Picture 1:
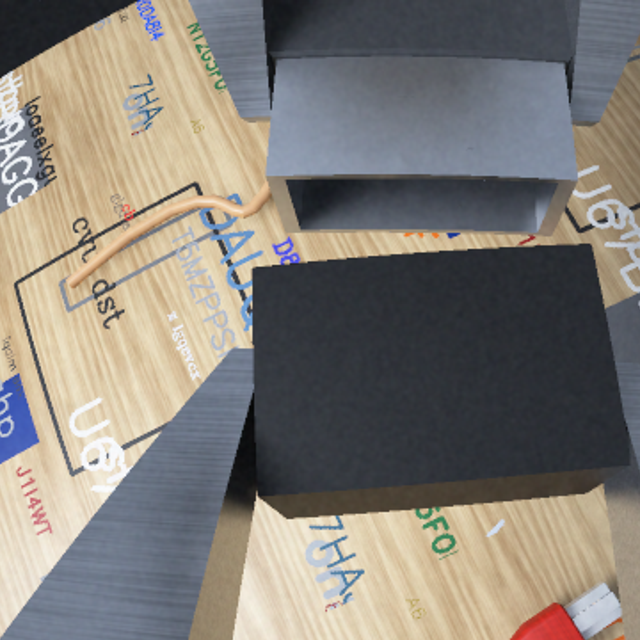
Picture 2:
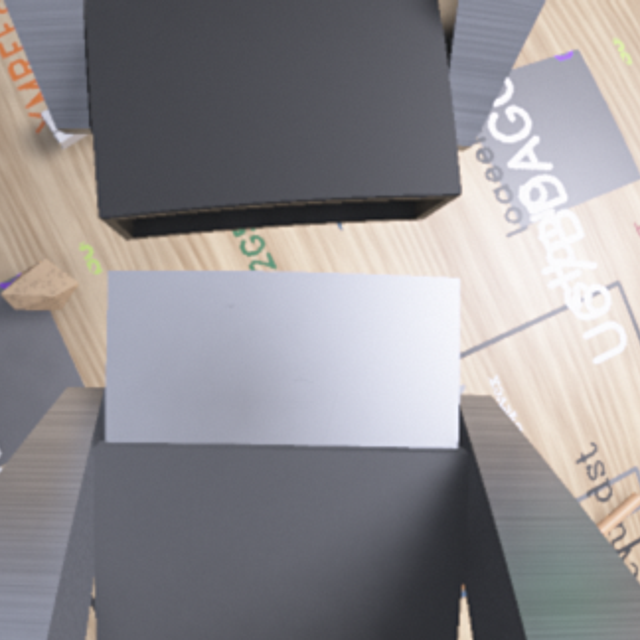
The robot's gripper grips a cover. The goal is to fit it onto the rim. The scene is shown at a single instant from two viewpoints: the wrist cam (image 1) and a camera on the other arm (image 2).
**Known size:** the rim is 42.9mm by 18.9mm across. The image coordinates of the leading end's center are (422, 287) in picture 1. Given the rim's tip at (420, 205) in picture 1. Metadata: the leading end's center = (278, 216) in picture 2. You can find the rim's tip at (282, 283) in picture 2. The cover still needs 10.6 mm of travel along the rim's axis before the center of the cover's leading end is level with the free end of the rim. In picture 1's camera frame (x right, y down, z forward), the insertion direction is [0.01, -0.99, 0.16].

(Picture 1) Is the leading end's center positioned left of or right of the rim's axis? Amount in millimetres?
0.1 mm right

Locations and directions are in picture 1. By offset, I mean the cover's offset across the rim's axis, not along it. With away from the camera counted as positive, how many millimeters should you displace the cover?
-6.3 mm

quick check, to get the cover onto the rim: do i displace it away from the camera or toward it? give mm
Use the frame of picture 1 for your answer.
toward the camera, 6.3 mm

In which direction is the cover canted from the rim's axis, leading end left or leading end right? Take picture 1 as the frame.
Left

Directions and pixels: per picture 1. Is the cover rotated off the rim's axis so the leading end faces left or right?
Left

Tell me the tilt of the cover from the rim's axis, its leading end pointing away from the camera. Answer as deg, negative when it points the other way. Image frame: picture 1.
5

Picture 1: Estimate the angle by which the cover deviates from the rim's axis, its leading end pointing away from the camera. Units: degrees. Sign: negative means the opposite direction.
5
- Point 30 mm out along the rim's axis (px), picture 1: (421, 405)
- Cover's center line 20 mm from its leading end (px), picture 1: (435, 415)
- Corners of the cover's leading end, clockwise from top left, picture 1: (251, 266), (591, 242), (558, 308), (278, 329)
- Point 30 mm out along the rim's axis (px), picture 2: (283, 74)
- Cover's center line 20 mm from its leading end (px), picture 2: (266, 83)
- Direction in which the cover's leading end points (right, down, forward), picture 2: [0.08, 0.98, 0.17]
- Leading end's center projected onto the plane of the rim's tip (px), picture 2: (278, 290)
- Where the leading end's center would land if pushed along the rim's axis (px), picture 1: (421, 224)

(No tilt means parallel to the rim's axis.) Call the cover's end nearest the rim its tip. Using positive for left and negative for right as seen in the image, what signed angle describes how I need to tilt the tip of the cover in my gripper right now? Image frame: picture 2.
5°

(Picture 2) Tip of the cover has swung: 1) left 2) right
2
